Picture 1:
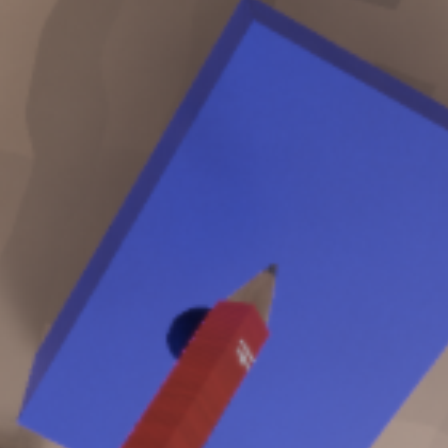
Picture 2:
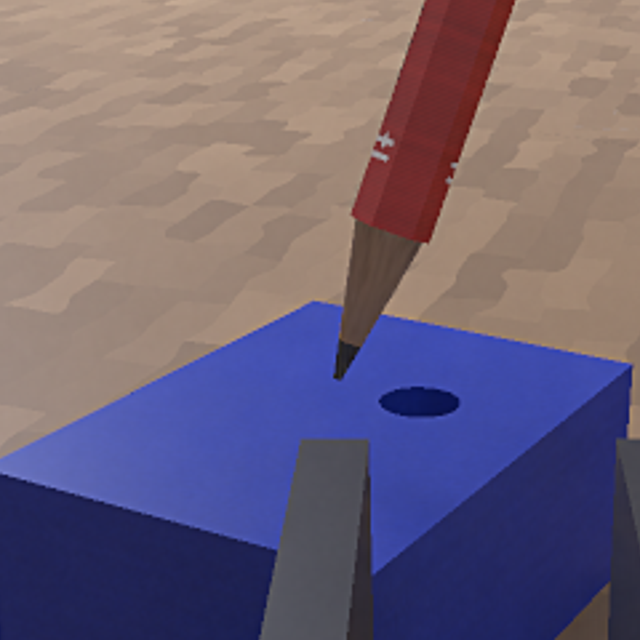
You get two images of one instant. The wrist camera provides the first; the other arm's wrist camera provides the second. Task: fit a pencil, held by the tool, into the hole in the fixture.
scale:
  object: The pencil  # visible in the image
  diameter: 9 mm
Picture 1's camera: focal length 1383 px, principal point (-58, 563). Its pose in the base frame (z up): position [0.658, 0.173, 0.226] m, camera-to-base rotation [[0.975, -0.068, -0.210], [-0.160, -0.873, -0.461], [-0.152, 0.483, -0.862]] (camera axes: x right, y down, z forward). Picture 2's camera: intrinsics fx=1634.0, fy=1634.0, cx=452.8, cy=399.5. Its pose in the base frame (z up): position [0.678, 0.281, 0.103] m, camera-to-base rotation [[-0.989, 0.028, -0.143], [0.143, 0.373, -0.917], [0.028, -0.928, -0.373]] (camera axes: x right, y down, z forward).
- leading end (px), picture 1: (274, 265)
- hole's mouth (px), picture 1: (200, 338)
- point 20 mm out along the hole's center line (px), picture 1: (201, 389)
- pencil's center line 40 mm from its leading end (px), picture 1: (175, 424)
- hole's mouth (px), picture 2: (419, 402)
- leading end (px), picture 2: (337, 379)
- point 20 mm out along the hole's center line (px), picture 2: (423, 239)
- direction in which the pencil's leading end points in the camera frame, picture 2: [-0.34, 0.93, 0.15]
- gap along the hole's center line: 7.9 mm
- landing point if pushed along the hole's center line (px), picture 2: (337, 445)
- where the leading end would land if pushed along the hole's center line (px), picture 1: (271, 249)
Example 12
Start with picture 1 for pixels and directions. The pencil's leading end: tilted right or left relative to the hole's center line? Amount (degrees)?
right, 20°
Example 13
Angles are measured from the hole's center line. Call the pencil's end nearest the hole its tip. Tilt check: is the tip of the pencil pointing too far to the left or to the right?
right
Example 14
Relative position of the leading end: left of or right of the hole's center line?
right
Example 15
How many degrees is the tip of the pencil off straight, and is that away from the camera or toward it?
9°, toward the camera
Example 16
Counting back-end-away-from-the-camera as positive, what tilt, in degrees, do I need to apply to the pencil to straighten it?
-9 degrees
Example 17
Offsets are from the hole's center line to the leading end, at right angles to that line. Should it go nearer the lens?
No
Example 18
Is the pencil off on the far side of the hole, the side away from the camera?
No
